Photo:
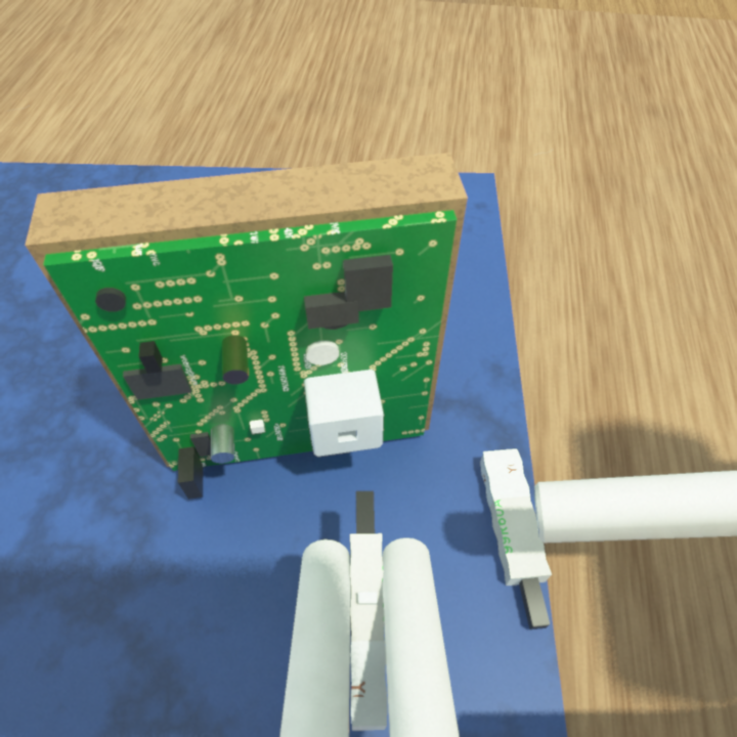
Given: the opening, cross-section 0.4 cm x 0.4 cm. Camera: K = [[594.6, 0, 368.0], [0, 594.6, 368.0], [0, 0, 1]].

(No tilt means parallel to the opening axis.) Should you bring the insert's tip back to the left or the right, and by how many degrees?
The left, 8°
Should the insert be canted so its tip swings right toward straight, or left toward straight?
Left
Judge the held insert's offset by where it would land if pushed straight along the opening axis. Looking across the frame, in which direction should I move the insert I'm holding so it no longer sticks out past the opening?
To the left.
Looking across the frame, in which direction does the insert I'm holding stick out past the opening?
To the right.
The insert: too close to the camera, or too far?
Too far
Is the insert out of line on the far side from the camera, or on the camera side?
On the far side from the camera, 2.5 mm.
